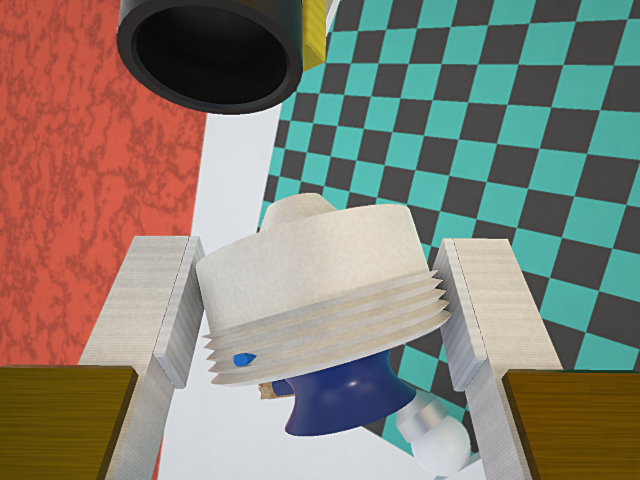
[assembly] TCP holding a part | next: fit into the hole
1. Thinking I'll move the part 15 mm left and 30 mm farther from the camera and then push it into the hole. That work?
Not yet. That move goes the wrong way. Tilt the part's rear end 15° left, pivoting on its tip. Move the part 15 mm left and 30 mm closer to the camera. Then guide it straight in.
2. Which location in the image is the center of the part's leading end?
[293, 203]
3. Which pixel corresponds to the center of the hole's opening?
[214, 67]
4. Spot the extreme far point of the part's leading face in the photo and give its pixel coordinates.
[291, 211]
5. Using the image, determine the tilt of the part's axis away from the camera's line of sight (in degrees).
75°
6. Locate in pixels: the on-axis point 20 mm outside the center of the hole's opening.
[208, 187]
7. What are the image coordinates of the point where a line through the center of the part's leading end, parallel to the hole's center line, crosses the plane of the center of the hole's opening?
[293, 156]
